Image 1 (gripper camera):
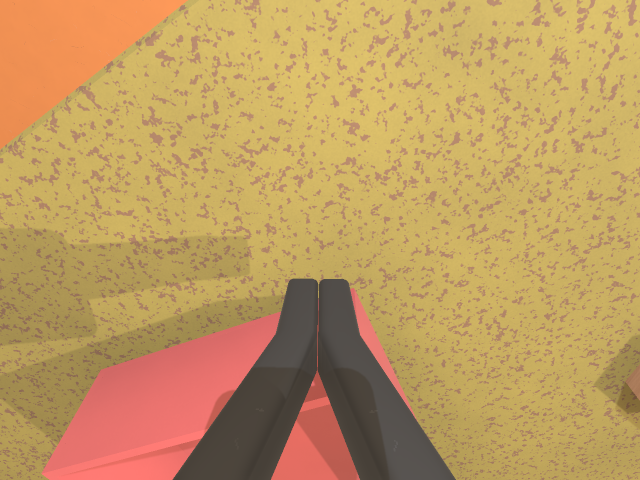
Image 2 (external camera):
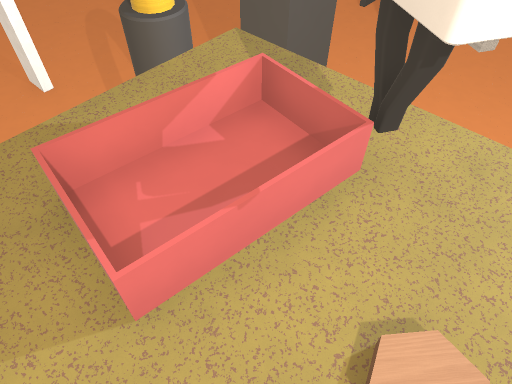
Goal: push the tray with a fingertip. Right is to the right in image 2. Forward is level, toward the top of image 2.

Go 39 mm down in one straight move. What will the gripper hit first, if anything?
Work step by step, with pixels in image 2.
Path of the gripper's tip: (382, 124) to (371, 158)
Height above the table: 34 mm to -6 mm
After 35 mm, a finger hits the table at (380, 152).
Answer: The table
